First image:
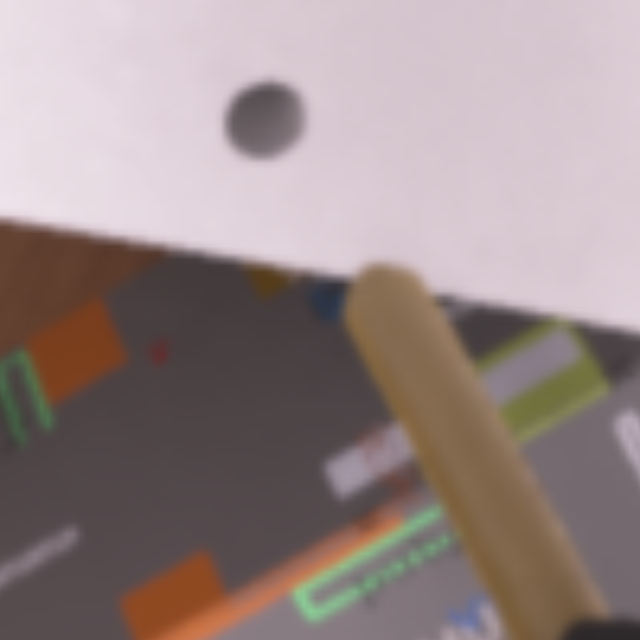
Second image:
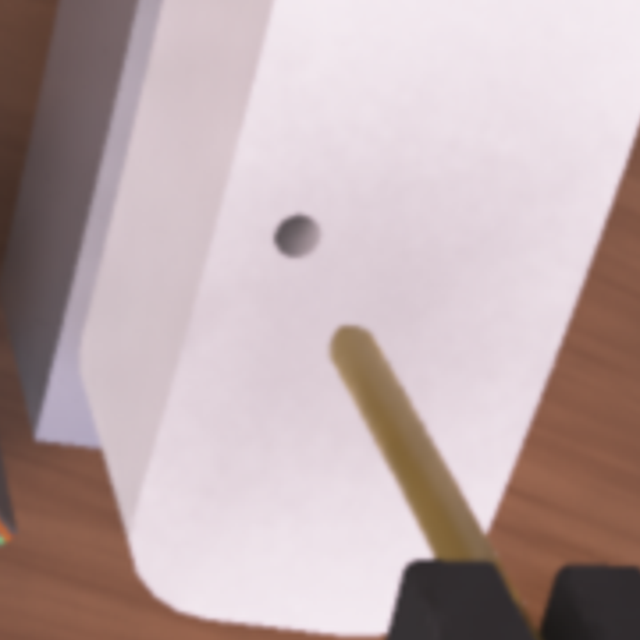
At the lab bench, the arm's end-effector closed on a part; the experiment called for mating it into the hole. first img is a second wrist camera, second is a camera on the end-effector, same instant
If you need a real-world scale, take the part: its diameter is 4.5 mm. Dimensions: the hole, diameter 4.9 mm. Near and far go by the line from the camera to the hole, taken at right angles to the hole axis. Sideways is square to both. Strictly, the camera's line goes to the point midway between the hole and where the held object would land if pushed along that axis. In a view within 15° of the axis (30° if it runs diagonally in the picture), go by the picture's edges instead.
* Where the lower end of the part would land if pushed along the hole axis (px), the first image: [283, 122]
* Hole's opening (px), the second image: [297, 236]
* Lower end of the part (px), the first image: [372, 279]
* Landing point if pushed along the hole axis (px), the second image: [296, 245]
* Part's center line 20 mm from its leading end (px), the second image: [406, 447]
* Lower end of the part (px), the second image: [344, 333]
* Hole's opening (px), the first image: [265, 121]
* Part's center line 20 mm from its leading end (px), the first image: [482, 482]
